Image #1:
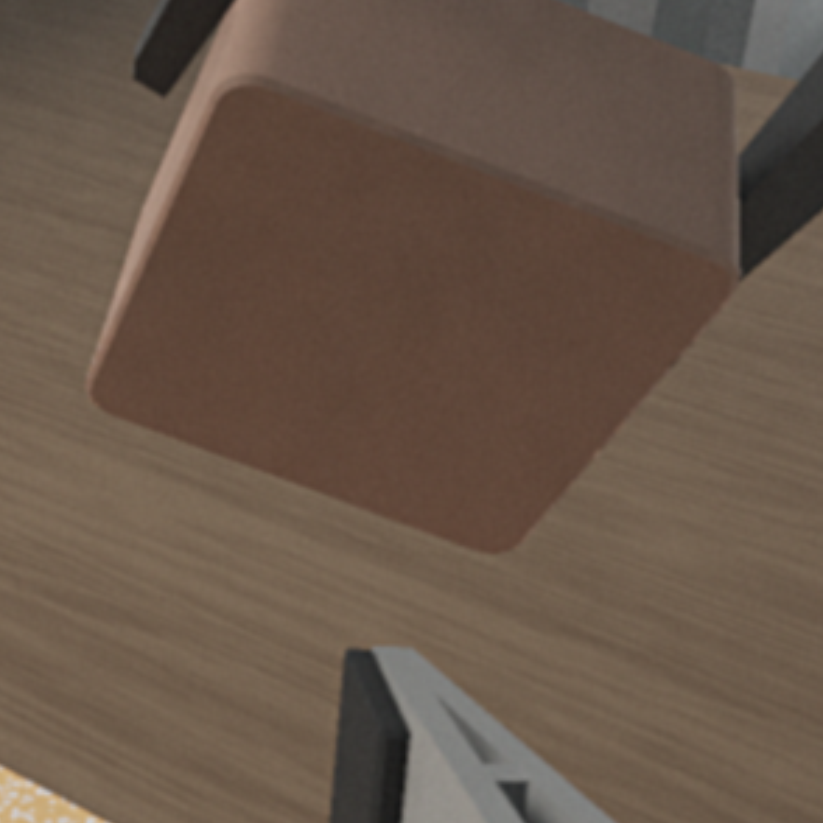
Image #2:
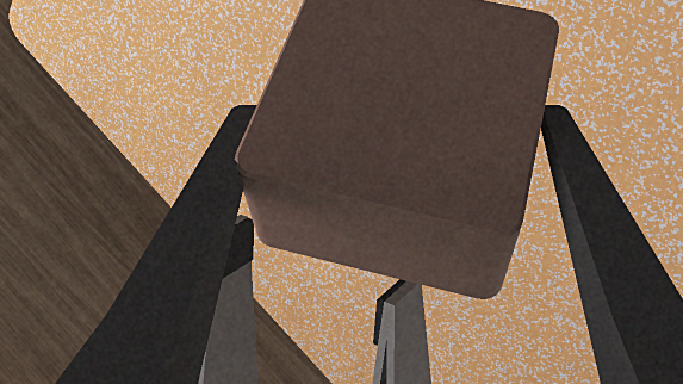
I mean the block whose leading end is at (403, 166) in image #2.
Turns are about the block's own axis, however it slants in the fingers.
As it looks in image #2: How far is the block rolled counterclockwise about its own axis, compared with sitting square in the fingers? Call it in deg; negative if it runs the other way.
-15
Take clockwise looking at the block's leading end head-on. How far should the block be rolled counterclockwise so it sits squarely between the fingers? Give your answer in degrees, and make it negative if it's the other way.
-15
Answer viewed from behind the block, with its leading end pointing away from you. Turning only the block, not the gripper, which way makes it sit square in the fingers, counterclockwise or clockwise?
Counterclockwise
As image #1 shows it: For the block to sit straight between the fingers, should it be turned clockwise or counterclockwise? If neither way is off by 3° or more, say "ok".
Clockwise
